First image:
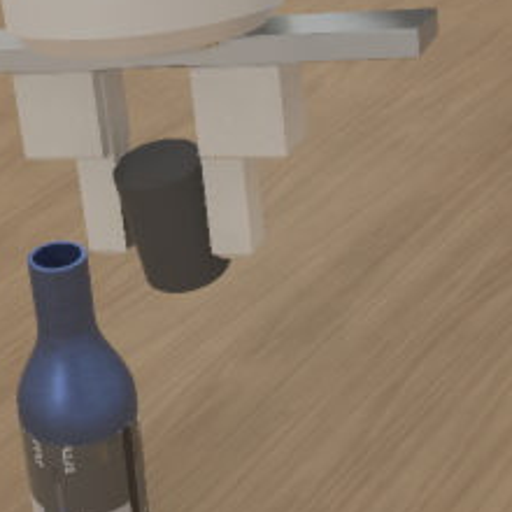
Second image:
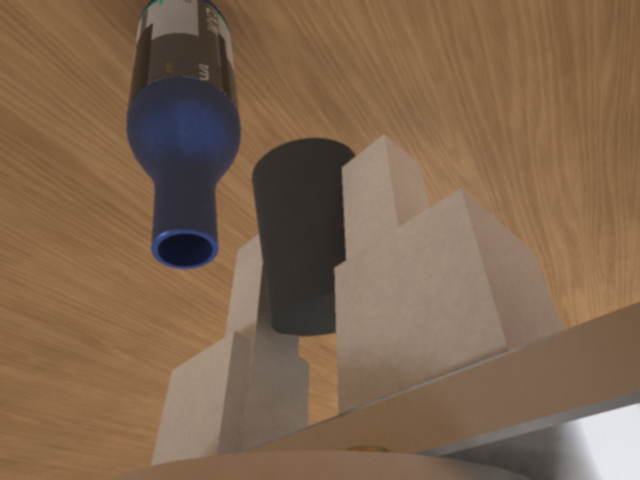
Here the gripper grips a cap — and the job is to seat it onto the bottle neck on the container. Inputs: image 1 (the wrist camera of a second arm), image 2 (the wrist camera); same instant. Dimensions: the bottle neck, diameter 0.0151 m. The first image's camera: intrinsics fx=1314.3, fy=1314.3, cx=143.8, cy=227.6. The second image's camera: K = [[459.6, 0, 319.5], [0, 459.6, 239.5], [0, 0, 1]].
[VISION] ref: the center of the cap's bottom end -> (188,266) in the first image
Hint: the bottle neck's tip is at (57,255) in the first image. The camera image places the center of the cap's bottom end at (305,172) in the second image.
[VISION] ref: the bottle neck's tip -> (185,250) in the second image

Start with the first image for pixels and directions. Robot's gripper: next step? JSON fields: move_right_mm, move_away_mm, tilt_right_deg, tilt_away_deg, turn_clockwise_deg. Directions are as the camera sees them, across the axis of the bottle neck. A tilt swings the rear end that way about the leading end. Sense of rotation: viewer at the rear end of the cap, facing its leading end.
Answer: {"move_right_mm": -31.1, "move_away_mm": 19.2, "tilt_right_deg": 10, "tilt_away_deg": 3, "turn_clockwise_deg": 0}
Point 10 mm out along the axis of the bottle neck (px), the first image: (52,220)
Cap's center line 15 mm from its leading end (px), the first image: (172,214)
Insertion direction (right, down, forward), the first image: [0.09, 0.87, 0.49]
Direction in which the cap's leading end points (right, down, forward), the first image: [0.26, 0.80, 0.54]
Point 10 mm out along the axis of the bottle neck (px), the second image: (185,286)
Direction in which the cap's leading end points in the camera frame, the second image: [-0.18, -0.87, 0.46]
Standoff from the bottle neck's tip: 4.3 mm
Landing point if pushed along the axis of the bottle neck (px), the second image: (301,157)
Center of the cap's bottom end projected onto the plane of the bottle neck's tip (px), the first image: (189,282)
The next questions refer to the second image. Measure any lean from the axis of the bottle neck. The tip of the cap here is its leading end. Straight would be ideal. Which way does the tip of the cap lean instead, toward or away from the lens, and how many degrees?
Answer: Toward the lens, 10.9°
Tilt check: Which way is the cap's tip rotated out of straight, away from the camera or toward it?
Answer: The tip is rotated 10.9° toward the camera.
